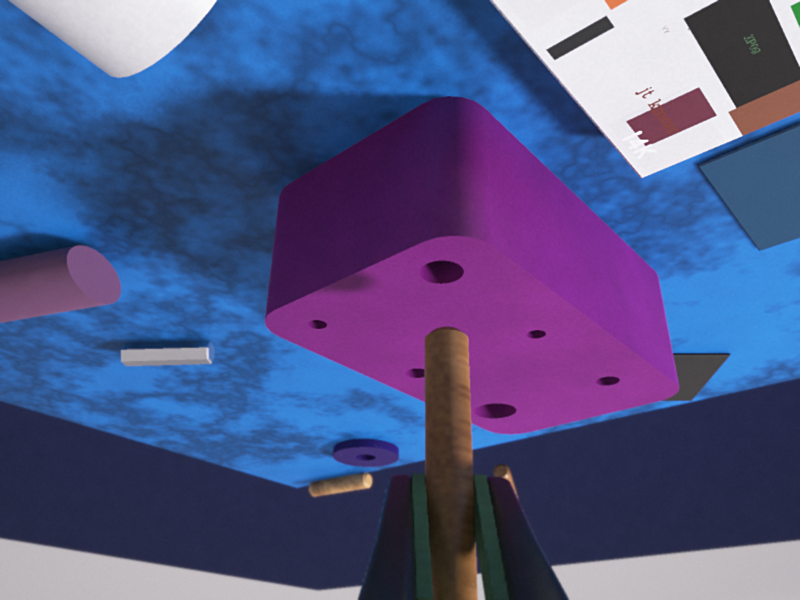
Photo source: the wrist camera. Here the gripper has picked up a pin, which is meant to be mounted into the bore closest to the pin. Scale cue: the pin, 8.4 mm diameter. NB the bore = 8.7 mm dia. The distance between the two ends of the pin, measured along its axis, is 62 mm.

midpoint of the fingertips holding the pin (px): (447, 487)
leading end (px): (446, 333)

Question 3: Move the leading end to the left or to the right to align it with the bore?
left

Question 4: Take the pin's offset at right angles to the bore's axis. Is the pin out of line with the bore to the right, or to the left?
right

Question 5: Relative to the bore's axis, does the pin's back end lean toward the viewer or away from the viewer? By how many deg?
away, 1°
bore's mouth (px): (441, 272)
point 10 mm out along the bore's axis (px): (442, 317)
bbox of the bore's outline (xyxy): [419, 260, 463, 283]
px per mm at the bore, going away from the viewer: 2.7
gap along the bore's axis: 11.2 mm

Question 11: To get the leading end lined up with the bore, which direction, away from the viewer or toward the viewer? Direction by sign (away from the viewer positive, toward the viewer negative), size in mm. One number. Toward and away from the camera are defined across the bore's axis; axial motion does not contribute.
-4.2

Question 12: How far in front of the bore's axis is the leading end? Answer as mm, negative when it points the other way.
-4.2
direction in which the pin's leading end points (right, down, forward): [0.01, -0.88, 0.48]
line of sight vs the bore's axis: 59°
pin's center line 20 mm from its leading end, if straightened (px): (448, 433)
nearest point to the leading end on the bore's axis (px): (442, 323)
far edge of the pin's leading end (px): (446, 339)
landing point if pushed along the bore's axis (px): (445, 283)
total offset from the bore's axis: 4.3 mm
